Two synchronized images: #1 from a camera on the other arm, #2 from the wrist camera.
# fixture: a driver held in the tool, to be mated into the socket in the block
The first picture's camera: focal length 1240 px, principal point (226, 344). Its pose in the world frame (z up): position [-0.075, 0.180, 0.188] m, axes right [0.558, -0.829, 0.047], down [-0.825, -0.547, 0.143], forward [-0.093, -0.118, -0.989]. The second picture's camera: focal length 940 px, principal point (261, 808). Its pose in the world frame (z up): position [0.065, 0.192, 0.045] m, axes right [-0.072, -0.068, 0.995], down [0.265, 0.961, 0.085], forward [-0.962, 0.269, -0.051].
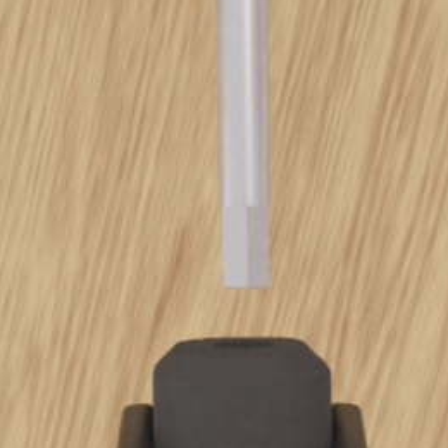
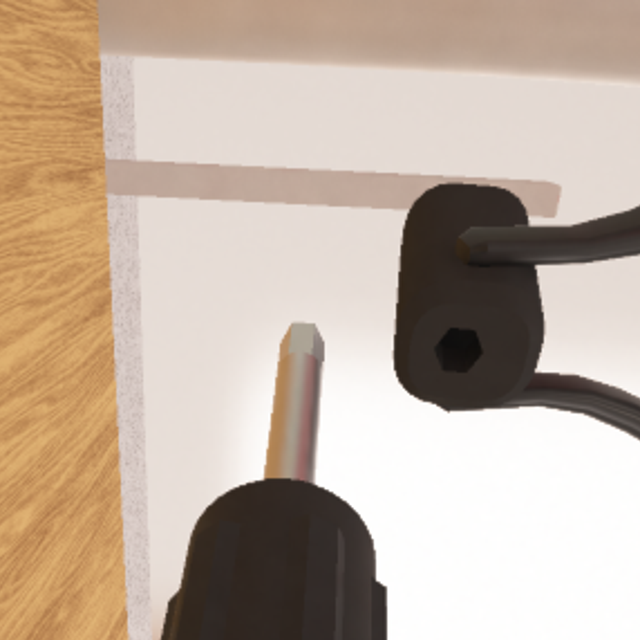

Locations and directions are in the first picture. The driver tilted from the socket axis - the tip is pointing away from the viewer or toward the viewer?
away
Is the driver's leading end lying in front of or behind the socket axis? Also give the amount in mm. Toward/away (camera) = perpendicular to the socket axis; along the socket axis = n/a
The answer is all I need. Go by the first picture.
22.4 mm behind
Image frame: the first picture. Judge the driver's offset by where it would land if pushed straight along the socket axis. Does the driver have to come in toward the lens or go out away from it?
in
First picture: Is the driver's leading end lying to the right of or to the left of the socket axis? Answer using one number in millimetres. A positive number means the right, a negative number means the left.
+0.4
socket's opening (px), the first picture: (243, 344)
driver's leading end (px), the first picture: (245, 287)
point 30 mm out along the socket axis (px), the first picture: (237, 49)
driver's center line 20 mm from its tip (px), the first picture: (243, 119)
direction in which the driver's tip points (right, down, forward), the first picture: [0.02, 0.99, 0.17]
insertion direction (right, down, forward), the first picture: [0.02, 0.99, 0.12]
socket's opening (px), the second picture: (458, 350)
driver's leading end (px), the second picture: (302, 341)
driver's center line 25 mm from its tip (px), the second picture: (294, 432)
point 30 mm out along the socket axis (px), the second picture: (461, 461)
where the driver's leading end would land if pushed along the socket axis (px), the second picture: (305, 328)
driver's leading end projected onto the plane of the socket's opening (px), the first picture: (246, 321)
